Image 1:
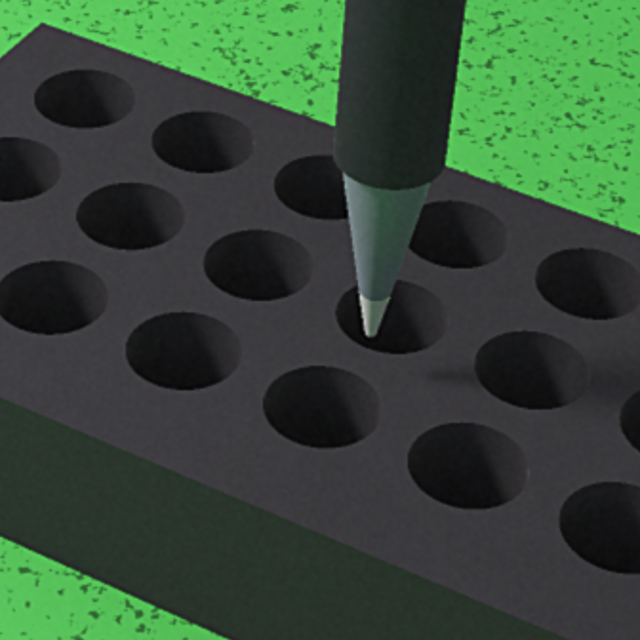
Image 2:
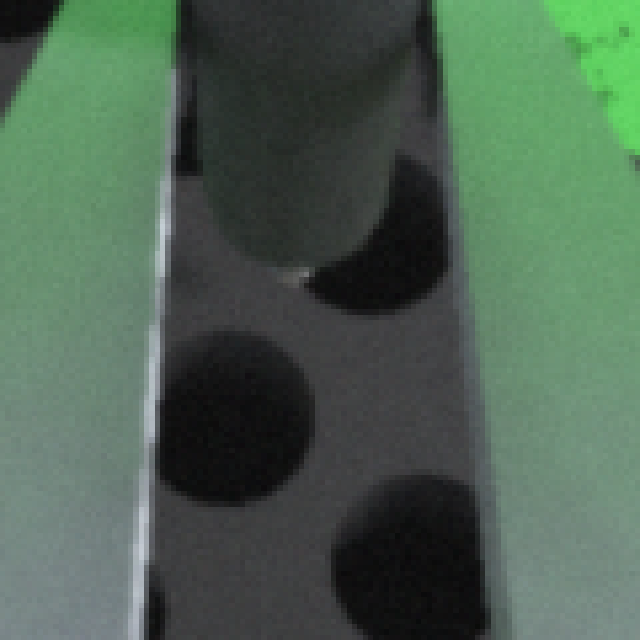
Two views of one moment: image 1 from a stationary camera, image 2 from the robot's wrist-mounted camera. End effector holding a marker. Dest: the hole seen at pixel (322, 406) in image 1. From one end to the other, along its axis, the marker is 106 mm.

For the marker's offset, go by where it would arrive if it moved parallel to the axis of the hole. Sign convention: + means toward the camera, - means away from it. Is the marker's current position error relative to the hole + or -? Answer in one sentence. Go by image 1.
The error is -.
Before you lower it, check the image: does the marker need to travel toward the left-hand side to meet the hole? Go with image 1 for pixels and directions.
Yes
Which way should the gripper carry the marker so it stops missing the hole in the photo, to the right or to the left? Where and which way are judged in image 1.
It should carry it to the left.
